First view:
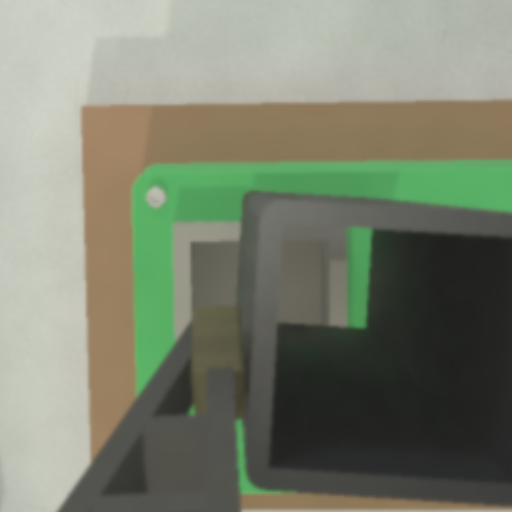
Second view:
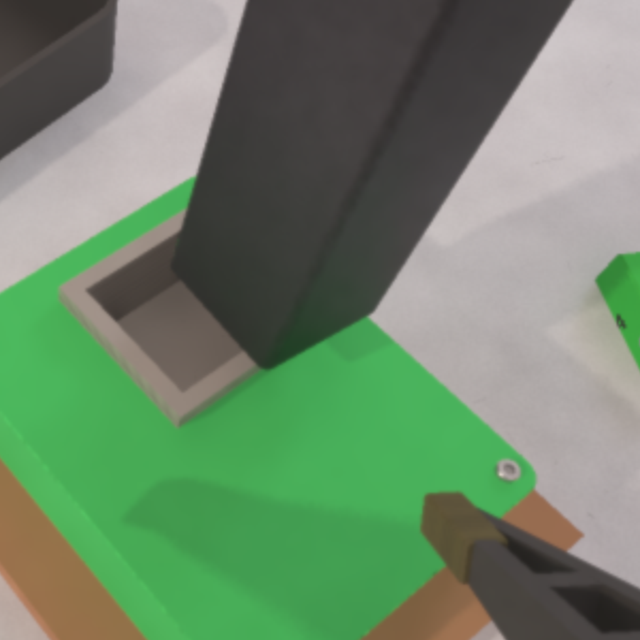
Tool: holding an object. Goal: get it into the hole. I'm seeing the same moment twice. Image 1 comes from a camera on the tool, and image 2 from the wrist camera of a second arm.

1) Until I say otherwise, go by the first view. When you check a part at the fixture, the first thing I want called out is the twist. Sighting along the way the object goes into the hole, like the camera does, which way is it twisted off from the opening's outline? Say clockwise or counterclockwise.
clockwise

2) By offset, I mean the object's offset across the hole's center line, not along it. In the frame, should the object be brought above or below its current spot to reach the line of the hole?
Below

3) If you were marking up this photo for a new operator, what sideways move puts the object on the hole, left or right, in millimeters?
Left, 10.1 mm

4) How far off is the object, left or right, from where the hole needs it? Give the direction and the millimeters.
10.1 mm right

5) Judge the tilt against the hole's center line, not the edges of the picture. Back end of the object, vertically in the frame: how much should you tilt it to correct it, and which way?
5.6°, down

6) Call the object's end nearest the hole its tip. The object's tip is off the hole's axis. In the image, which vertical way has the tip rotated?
Down

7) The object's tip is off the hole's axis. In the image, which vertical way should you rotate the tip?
Up

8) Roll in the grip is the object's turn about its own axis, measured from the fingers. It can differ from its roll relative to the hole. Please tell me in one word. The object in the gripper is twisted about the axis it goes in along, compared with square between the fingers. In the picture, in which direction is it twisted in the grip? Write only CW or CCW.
CW

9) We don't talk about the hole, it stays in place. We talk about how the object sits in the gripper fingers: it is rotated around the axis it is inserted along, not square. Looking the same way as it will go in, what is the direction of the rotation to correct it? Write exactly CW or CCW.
CCW
